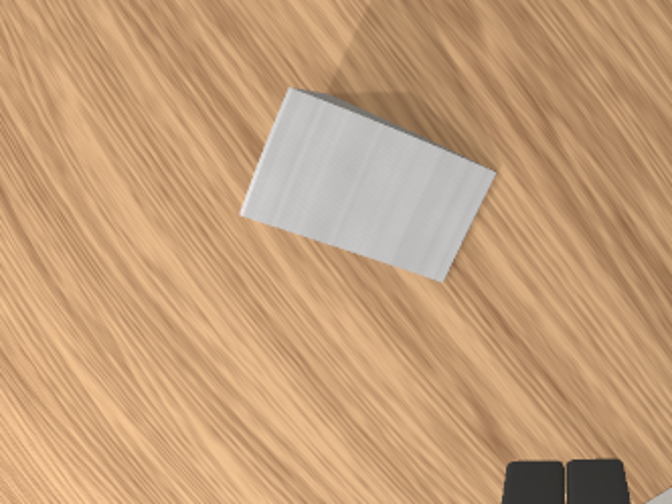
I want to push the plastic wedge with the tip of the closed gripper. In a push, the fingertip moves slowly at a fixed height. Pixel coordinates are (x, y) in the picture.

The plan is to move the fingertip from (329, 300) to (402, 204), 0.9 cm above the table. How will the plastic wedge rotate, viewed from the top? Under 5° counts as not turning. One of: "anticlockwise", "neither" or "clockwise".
anticlockwise
